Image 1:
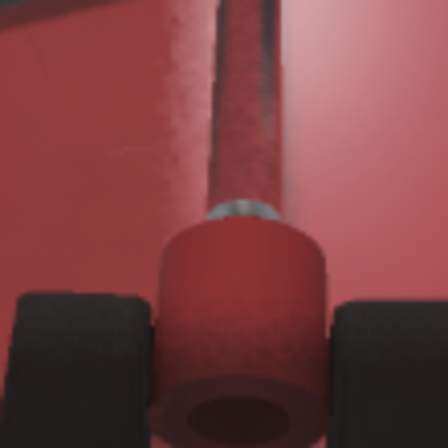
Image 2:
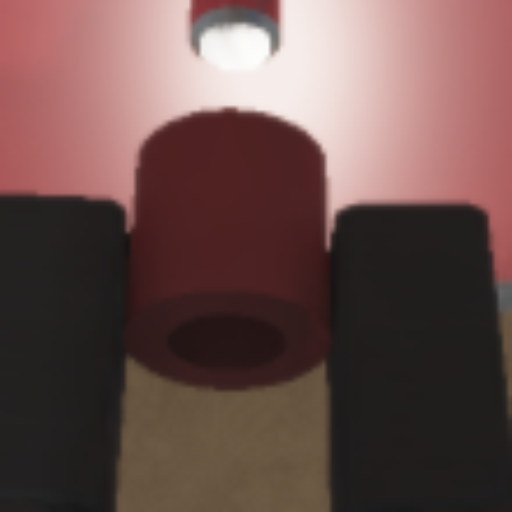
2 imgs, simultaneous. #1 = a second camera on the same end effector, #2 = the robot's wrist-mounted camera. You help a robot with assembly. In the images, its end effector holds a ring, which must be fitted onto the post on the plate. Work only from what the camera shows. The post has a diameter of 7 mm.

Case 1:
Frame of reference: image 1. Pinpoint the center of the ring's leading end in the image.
[243, 265]

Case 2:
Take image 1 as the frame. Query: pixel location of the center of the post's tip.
[243, 231]

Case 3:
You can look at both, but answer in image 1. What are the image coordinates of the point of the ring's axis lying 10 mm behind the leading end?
[240, 365]

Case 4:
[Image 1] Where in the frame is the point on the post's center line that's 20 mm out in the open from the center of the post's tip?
[239, 423]

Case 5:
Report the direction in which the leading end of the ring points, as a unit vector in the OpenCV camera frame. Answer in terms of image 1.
[0.02, -0.60, 0.80]

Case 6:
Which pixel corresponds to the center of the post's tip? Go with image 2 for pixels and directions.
[235, 47]

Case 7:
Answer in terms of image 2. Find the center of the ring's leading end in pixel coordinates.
[231, 164]

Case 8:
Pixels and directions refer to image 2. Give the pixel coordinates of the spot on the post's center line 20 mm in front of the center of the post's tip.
[229, 274]

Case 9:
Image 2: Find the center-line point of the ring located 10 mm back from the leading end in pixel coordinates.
[228, 279]

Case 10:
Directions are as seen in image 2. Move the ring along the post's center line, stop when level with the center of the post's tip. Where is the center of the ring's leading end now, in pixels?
[233, 87]

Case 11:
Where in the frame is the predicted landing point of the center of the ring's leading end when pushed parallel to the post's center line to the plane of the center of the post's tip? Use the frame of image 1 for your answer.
[245, 198]

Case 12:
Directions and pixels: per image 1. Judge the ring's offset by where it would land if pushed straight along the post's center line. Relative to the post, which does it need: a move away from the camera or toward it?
away

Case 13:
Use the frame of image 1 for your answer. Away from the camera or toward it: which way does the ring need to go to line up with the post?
away
